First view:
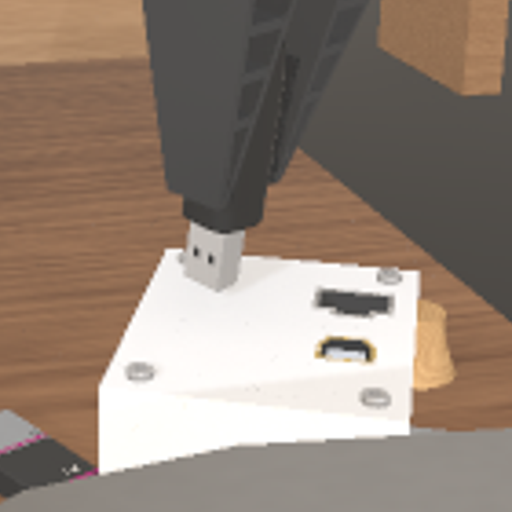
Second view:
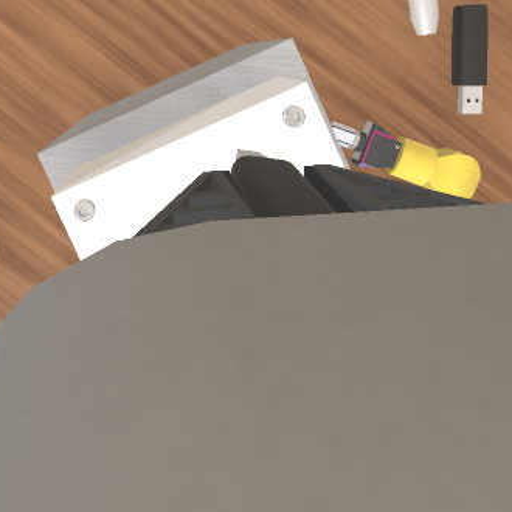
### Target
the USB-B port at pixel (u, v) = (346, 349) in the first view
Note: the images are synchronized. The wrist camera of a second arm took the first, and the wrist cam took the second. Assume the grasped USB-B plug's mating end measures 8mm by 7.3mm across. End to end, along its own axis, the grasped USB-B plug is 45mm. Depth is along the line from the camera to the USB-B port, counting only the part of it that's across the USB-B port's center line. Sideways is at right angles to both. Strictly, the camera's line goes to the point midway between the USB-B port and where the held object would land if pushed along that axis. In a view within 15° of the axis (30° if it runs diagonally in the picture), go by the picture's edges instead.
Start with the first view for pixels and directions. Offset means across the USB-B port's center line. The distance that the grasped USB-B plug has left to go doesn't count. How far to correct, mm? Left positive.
-23.7 mm

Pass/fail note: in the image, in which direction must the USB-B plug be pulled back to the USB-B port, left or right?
Right

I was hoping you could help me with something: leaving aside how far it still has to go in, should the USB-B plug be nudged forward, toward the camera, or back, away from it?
forward

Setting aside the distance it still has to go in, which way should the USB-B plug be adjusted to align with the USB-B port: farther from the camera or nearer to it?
Nearer

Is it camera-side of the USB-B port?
No.

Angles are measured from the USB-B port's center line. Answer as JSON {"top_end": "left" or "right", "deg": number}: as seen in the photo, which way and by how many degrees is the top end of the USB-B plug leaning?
{"top_end": "right", "deg": 6}

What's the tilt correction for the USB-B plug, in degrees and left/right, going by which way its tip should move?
6° right

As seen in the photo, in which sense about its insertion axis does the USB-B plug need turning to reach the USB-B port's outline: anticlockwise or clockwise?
anticlockwise
